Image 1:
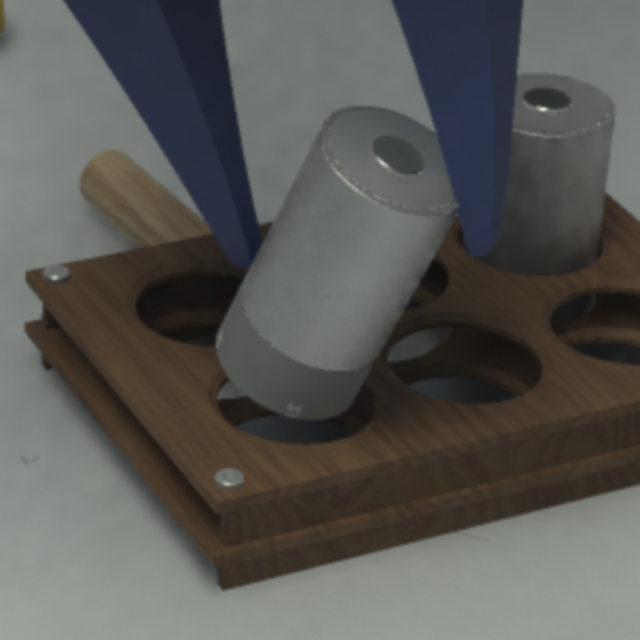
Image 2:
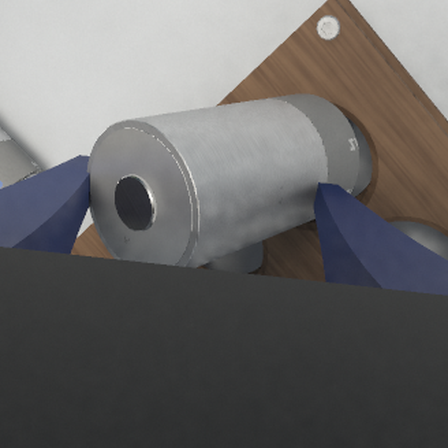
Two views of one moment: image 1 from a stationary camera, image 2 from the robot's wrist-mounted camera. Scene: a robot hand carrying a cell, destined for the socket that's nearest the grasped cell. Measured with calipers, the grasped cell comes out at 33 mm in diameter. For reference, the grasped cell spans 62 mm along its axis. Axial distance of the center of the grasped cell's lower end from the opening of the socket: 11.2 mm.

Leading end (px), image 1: (286, 365)
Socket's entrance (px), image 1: (297, 395)
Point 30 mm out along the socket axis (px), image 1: (304, 277)
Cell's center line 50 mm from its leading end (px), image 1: (375, 198)
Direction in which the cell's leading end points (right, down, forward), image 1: [-0.37, 0.66, 0.66]
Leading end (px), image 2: (305, 156)
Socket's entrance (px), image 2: (308, 166)
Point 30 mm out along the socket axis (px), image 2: (282, 201)
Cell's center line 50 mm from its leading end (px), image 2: (175, 192)
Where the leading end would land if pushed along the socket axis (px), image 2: (314, 145)
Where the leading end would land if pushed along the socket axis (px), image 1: (283, 408)
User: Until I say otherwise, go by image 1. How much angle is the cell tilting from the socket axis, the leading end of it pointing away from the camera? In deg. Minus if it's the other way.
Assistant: 9
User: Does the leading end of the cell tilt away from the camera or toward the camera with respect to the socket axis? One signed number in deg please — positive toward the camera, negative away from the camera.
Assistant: -9
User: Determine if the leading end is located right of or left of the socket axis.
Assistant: Left
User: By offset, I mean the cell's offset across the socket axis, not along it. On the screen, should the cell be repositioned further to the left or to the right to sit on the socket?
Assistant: It should be repositioned further to the right.
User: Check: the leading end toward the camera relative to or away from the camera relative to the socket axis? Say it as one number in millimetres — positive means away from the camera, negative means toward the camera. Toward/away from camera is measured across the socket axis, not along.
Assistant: -6
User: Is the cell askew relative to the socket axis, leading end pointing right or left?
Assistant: Left
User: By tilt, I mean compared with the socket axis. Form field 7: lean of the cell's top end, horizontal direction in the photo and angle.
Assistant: Right, 19°
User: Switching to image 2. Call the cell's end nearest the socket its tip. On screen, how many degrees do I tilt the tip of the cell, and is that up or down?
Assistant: 4°, up
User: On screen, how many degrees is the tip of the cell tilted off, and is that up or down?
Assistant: 4°, down
